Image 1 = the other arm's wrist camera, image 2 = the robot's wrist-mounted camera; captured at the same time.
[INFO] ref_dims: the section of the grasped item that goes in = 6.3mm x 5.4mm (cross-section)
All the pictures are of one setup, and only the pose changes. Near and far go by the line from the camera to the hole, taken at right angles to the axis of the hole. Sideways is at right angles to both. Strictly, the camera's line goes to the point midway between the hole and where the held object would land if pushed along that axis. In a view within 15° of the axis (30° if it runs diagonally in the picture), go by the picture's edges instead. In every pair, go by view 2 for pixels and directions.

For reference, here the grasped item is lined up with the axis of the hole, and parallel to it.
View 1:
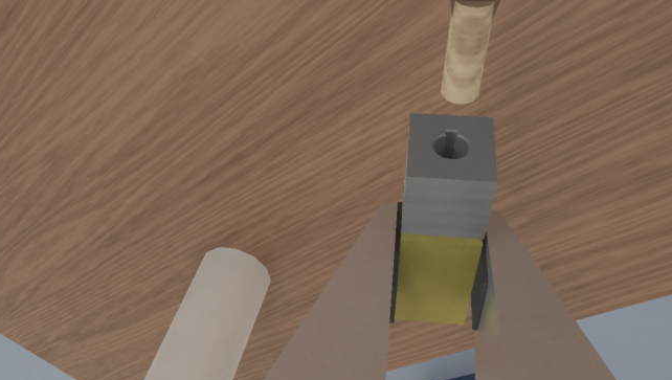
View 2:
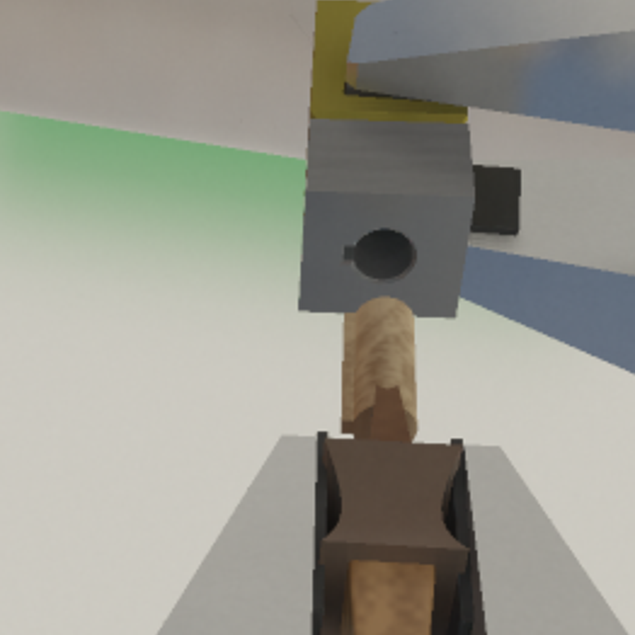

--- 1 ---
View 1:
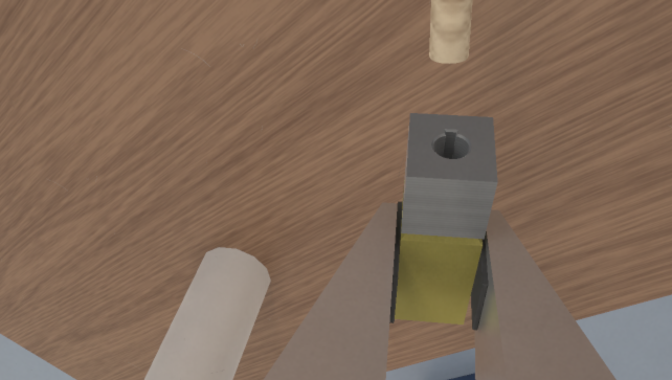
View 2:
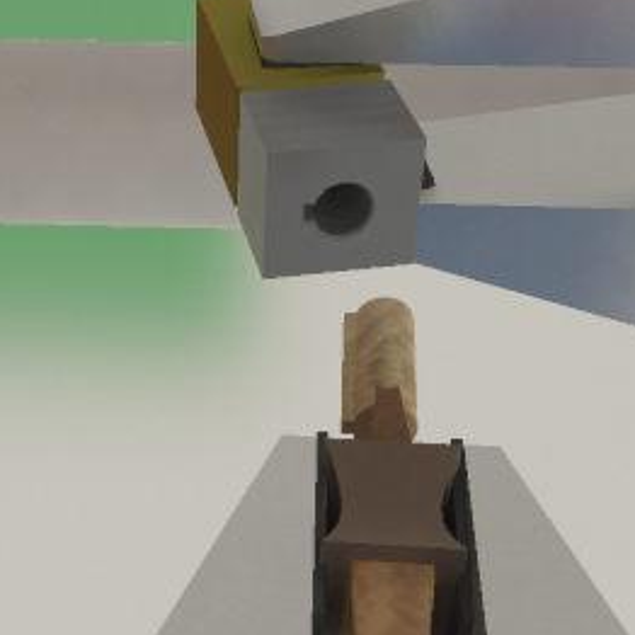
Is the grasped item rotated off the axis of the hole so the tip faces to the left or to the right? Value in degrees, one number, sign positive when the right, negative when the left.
+14.6
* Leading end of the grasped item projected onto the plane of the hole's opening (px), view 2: (340, 231)
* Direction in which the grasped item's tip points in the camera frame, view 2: [0.11, -0.72, 0.69]

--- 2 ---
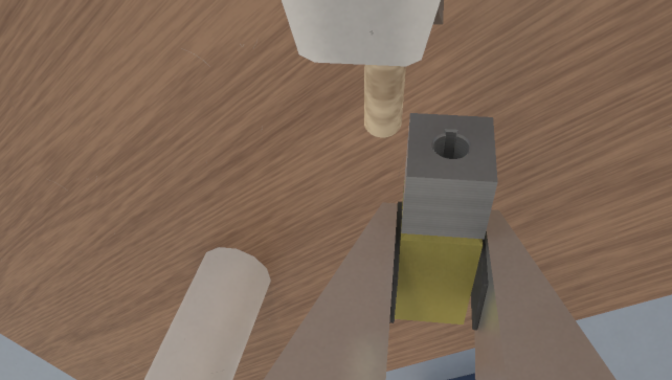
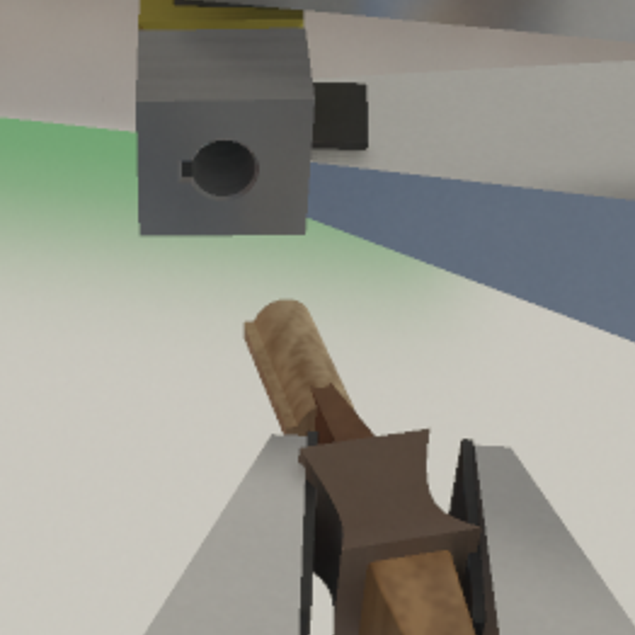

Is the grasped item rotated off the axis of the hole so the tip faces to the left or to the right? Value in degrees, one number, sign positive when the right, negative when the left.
-12.2
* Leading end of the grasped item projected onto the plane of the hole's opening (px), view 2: (276, 271)
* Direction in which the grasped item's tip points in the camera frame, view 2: [-0.19, -0.70, 0.69]

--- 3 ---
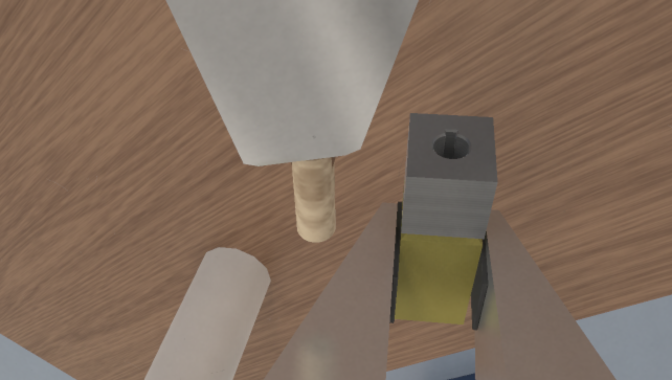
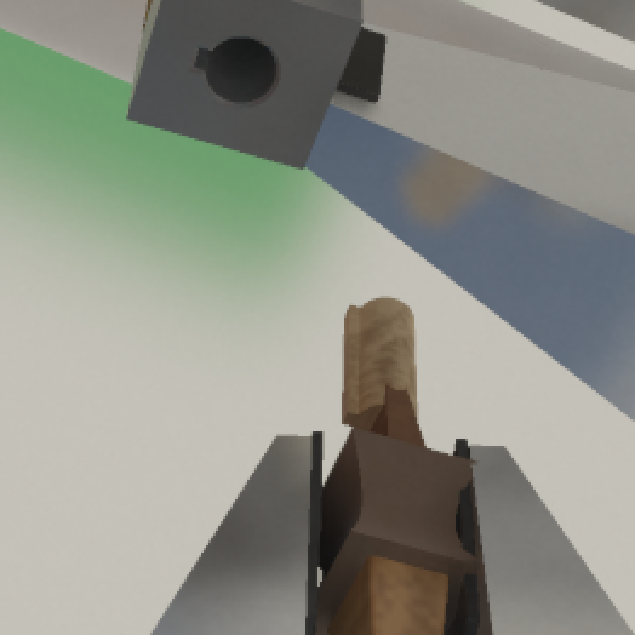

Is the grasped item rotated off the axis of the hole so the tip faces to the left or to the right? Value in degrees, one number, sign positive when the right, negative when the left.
+1.0

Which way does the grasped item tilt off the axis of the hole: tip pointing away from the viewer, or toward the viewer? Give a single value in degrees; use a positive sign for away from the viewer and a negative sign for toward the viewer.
+0.7
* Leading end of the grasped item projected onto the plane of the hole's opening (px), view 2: (384, 318)
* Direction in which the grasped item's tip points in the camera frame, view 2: [0.11, -0.72, 0.69]

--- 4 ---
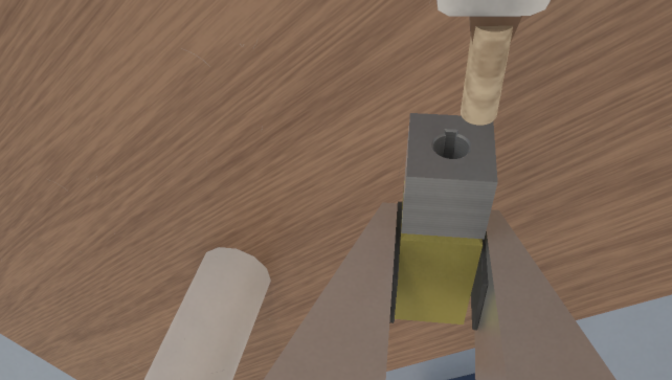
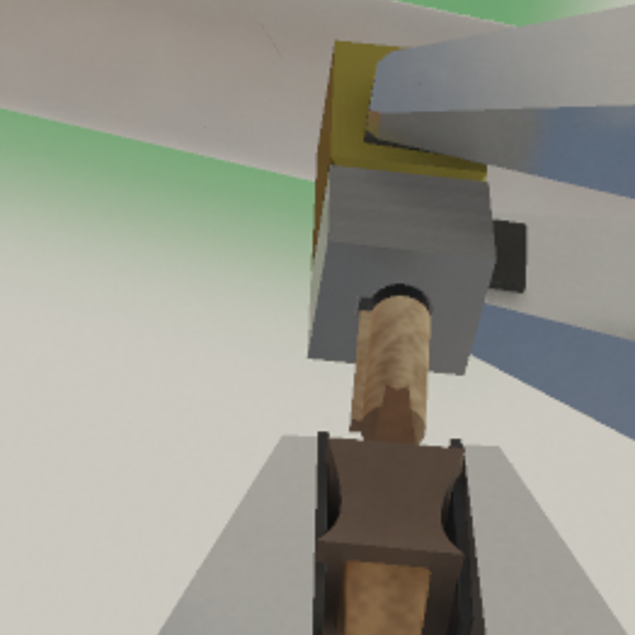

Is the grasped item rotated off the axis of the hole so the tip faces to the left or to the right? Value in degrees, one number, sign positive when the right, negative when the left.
+2.9

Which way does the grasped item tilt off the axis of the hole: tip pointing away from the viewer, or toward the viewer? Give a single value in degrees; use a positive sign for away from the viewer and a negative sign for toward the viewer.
-0.3
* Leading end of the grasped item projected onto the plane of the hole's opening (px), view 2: (398, 281)
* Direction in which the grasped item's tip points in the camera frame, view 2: [0.16, -0.72, 0.68]

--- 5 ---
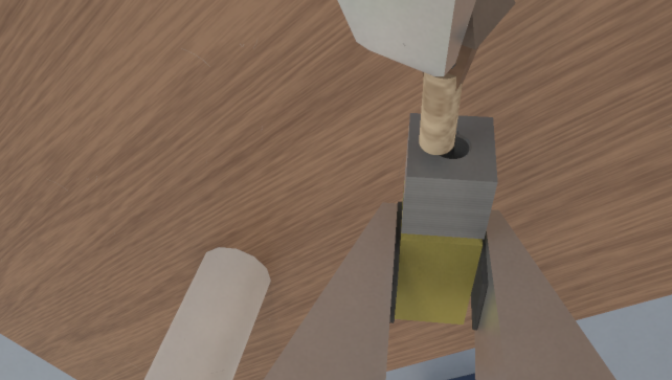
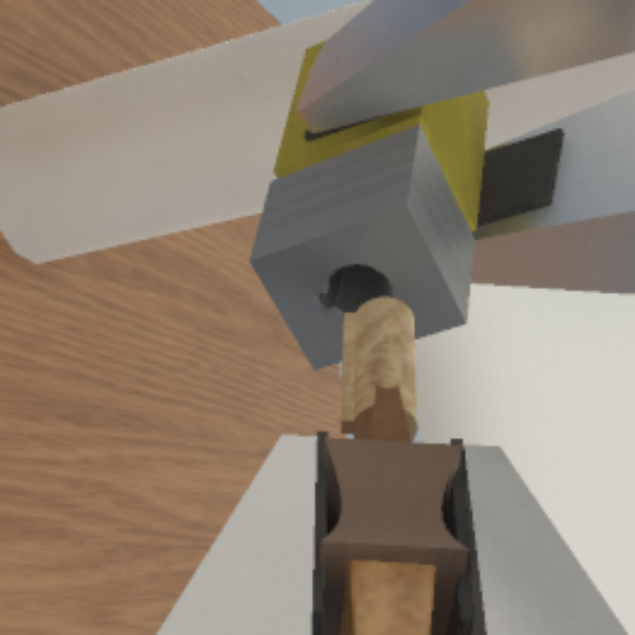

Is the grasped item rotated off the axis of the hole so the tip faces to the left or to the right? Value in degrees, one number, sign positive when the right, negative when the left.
-5.7

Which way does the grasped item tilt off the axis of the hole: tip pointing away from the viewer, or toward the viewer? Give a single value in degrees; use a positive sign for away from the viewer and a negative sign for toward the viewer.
+1.8
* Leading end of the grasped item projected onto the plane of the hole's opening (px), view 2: (385, 308)
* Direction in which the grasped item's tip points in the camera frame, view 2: [0.11, -0.72, 0.69]
